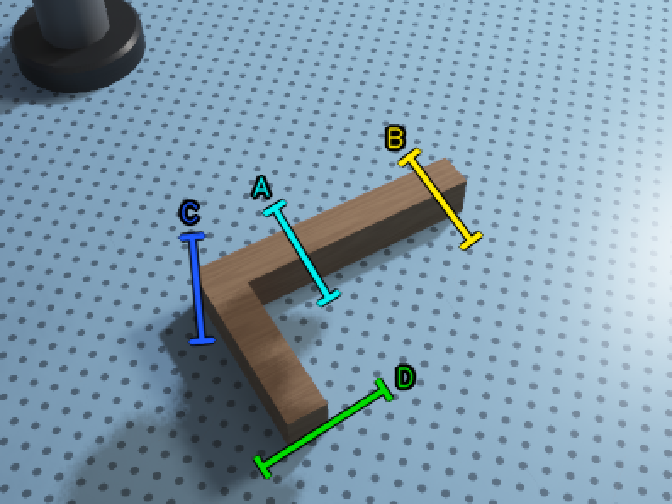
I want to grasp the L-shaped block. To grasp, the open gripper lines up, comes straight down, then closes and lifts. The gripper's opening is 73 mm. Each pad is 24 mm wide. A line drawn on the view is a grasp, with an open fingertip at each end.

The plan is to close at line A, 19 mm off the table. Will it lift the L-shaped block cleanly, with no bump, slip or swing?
Yes
